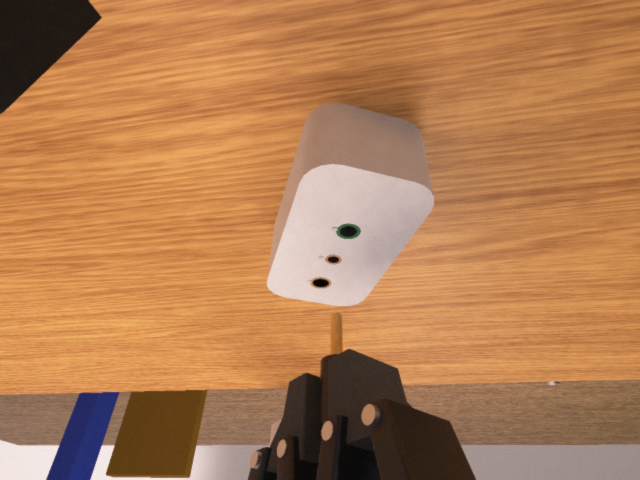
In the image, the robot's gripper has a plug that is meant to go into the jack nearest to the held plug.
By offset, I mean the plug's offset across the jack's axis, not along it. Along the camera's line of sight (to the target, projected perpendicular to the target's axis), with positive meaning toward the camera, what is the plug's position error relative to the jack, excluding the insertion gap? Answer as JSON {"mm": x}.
{"mm": 2.6}
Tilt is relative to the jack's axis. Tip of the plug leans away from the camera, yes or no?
Yes
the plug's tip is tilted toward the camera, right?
no
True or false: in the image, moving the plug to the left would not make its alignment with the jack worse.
True
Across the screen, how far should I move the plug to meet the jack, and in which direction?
1.3 mm to the left
